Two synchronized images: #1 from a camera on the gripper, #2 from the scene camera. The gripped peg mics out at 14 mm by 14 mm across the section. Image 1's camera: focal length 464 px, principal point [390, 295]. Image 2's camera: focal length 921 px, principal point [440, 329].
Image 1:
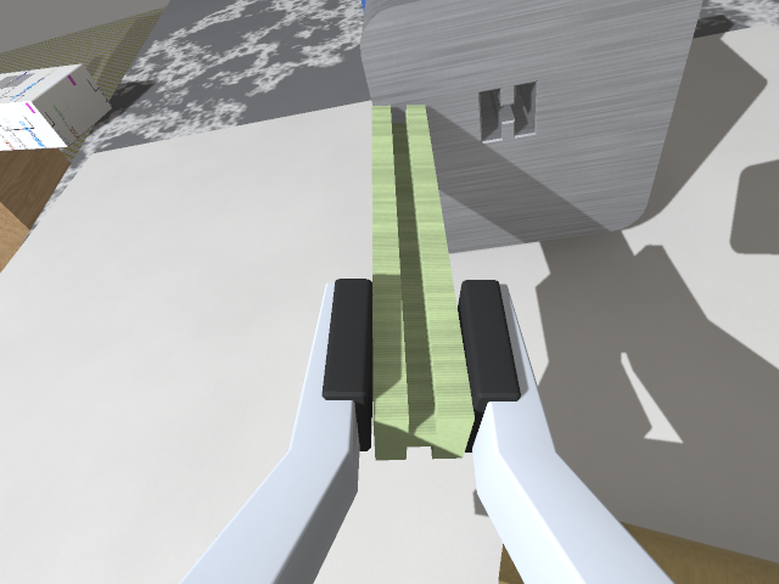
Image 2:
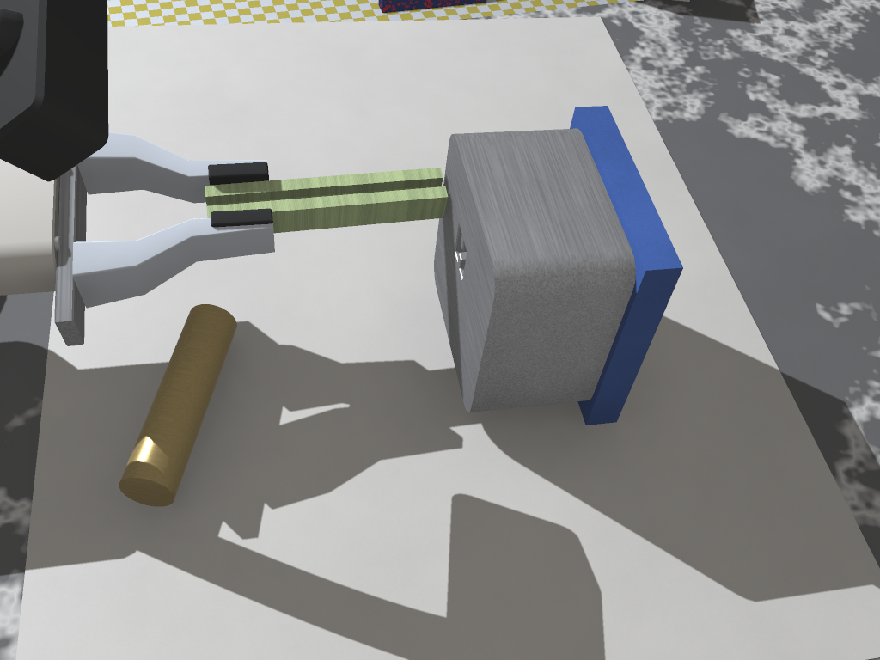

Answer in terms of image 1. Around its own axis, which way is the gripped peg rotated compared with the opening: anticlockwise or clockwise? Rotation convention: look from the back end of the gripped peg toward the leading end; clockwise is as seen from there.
clockwise
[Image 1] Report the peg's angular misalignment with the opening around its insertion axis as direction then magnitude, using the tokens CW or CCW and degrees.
CW 11
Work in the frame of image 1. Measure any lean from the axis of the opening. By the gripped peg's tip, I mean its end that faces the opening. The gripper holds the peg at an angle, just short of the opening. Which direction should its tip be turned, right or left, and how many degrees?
Right, 2 degrees
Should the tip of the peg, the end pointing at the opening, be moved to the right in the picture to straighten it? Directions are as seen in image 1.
Yes
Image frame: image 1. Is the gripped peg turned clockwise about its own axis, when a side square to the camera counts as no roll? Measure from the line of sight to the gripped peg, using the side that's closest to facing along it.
yes
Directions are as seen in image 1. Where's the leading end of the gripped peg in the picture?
[398, 130]
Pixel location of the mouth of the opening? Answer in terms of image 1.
[508, 114]
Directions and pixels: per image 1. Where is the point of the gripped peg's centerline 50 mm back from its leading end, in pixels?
[407, 257]
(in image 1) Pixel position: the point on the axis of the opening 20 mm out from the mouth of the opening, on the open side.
[521, 155]
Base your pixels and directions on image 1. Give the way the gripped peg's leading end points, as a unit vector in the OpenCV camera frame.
[-0.03, -0.76, 0.65]
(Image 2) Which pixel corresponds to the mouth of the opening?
[460, 251]
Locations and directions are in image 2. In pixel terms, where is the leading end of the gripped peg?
[441, 192]
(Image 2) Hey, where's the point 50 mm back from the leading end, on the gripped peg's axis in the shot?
[313, 203]
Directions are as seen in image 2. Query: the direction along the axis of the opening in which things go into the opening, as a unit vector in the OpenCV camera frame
[0.98, -0.08, 0.18]
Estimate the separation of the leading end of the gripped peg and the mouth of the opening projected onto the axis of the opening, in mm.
1.7 mm
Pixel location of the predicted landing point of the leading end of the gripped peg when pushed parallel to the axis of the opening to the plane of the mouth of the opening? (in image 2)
[446, 192]
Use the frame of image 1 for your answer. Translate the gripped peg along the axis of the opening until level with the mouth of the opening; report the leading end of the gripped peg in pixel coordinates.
[398, 126]
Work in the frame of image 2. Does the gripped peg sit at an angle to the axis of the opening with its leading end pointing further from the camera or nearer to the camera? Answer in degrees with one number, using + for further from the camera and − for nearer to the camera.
+1
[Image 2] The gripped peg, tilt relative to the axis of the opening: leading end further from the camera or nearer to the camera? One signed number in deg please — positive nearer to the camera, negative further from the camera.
-1
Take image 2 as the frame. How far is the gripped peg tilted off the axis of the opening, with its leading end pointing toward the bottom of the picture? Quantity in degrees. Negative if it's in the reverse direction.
-2
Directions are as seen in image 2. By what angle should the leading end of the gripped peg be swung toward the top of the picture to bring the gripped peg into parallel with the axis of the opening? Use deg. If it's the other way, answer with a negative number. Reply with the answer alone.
-2
